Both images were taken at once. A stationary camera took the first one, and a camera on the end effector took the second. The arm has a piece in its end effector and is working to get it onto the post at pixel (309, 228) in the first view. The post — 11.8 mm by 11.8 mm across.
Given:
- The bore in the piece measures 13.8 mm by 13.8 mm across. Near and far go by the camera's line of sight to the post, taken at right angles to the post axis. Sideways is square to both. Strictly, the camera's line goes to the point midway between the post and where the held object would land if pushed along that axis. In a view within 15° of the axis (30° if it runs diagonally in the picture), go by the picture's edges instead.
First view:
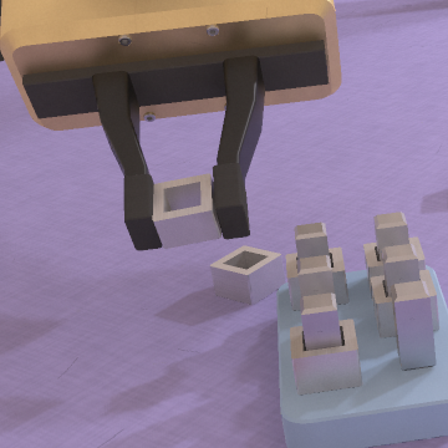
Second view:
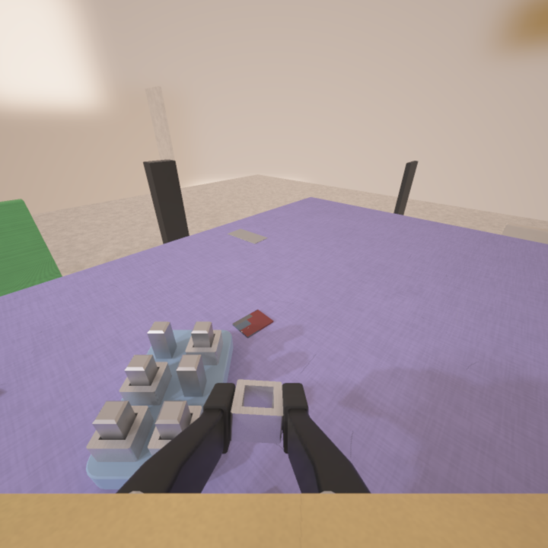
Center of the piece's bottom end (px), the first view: (192, 225)
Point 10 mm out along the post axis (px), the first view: (306, 204)
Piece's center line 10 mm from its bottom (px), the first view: (185, 205)
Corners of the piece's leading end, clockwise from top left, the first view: (163, 212), (219, 201), (221, 238), (163, 250)
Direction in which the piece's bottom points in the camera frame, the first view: [0.11, 0.69, 0.71]
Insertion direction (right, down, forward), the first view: [0.08, 0.89, 0.46]
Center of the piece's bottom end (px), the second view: (256, 422)
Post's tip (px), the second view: (170, 410)
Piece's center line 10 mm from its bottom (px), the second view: (258, 403)
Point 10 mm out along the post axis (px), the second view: (166, 398)
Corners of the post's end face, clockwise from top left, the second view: (165, 401), (183, 401), (177, 419), (157, 419)
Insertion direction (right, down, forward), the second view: [0.00, 0.86, 0.51]
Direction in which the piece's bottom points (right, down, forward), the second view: [-0.08, 0.97, 0.22]
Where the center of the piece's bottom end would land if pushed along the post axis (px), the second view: (257, 427)
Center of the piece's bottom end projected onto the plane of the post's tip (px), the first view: (194, 235)
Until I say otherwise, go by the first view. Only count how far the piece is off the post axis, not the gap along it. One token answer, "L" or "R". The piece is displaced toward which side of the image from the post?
L
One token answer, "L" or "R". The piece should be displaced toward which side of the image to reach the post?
R
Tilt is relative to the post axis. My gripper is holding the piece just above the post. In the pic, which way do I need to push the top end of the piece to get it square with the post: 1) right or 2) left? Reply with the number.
1
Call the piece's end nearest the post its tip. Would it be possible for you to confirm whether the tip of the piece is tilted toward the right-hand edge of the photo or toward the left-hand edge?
It is tilted toward the right-hand edge.
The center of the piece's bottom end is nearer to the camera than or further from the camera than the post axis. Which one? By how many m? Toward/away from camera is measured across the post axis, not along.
0.0112 m further
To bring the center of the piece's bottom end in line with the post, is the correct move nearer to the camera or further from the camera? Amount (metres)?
0.0112 m nearer
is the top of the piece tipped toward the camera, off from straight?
yes
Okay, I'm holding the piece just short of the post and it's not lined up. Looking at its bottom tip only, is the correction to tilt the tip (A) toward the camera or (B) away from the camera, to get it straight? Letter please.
A
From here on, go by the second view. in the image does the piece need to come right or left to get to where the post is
left
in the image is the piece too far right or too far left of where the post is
too far right
